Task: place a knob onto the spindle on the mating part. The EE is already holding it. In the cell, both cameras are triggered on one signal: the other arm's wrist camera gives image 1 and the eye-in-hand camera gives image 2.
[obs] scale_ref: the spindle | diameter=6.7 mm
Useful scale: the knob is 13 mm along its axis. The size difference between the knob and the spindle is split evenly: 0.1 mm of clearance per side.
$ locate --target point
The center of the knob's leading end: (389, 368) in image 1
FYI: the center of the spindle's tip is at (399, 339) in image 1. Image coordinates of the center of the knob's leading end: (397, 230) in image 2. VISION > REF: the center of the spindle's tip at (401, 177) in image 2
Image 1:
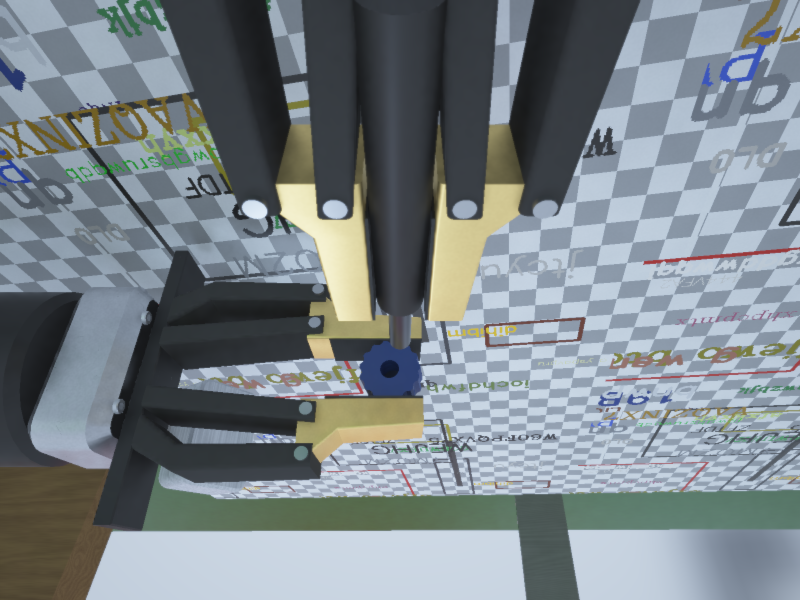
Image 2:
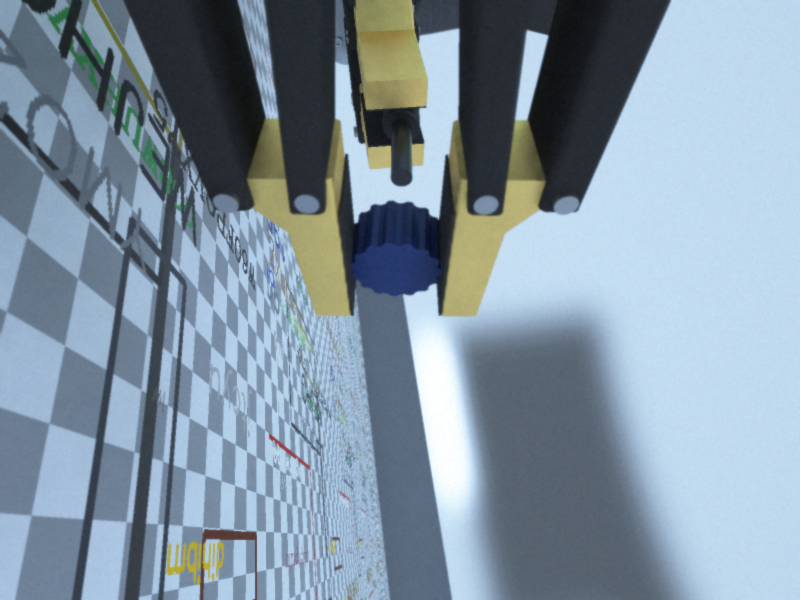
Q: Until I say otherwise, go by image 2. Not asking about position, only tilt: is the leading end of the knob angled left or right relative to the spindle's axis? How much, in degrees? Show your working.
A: Leading end at (397, 230)
10 mm back along its center line: (396, 261)
If it were straight, that would be at (397, 259)
The difference has a component of 1.6 px left
At about 3.99 px/mm, that's 1.6 / 3.99 = 0.4 mm
Its tail end leans asin(0.4 / 10) = 2° that way, so its leading end points right
Final answer: 2° right

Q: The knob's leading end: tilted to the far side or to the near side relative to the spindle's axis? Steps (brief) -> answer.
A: Leading end at (397, 230)
10 mm back along its center line: (396, 261)
If it were straight, that would be at (397, 259)
The difference has a component of 2.6 px to the far side
At about 2.69 px/mm, that's 2.6 / 2.69 = 1.0 mm
Its tail end leans asin(1.0 / 10) = 6° that way, so its leading end points to the near side
Final answer: Near side

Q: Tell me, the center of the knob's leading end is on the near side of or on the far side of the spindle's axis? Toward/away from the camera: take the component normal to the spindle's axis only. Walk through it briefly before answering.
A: Image 2: leading end at (397, 230), spindle at (401, 177)
Image 1: leading end at (389, 368), spindle at (399, 339)
Let g be the gap along the axis, d the offset away from image 2's camera, and s the offset to the right in image 2
s ≈ -1.1 mm
In image 2 it looks 13.5 mm out along the axis: 0.62 g + 0.79 d = 13.5
In image 1 it looks -3.9 mm across the axis (right is positive): 1.0 d - 0.01 s = -3.9
Solving: g = 26.8 mm, d = -3.9 mm
Final answer: Near side
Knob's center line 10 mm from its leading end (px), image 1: (392, 377)
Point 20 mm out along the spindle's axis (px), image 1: (399, 364)
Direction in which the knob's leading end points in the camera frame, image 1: [-0.10, -0.48, -0.87]
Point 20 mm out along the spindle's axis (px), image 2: (401, 223)
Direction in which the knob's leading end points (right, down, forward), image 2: [0.04, -0.85, 0.53]
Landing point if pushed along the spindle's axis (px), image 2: (398, 167)
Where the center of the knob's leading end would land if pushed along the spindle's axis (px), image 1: (387, 336)
